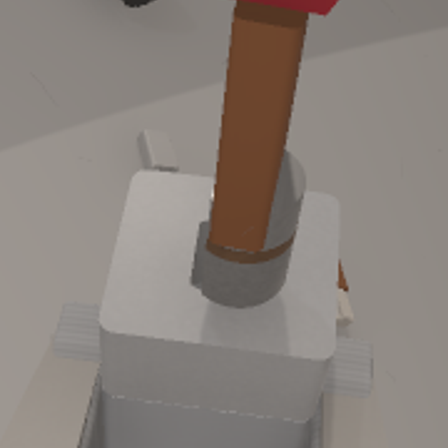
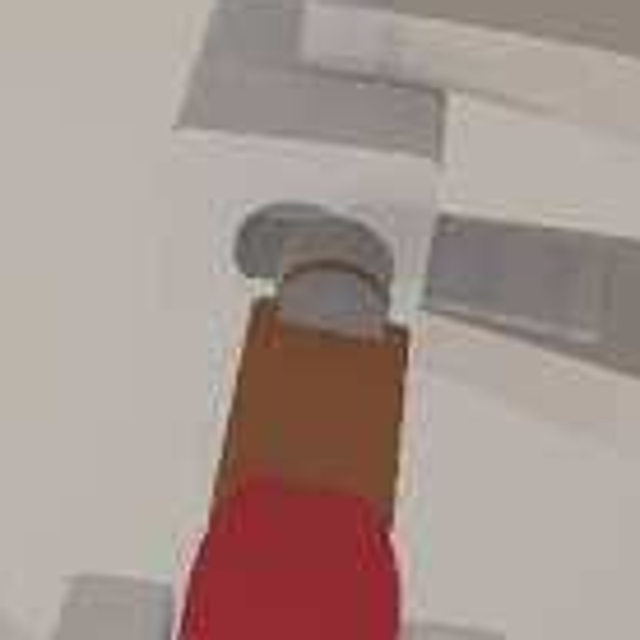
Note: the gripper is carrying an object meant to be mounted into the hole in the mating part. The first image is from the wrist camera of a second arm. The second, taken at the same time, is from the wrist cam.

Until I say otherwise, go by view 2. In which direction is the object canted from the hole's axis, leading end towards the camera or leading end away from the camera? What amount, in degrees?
0°
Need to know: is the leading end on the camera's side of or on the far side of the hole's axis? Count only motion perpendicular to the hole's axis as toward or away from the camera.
camera's side
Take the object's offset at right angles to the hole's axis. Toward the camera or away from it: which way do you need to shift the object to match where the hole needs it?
Away
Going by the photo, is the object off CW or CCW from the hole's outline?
It's off 5° CW.
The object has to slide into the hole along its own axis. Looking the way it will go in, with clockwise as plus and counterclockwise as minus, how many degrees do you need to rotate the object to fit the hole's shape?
-5°
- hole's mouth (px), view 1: (227, 256)
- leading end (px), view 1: (236, 271)
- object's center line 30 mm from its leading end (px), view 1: (270, 39)
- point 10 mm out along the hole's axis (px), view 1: (235, 193)
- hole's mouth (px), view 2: (295, 252)
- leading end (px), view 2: (338, 262)
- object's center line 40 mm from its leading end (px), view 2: (295, 556)
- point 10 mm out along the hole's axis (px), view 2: (284, 313)
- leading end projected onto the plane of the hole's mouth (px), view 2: (340, 248)
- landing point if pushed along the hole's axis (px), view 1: (234, 286)
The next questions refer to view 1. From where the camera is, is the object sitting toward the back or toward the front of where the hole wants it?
front
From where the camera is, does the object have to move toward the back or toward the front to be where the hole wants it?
back
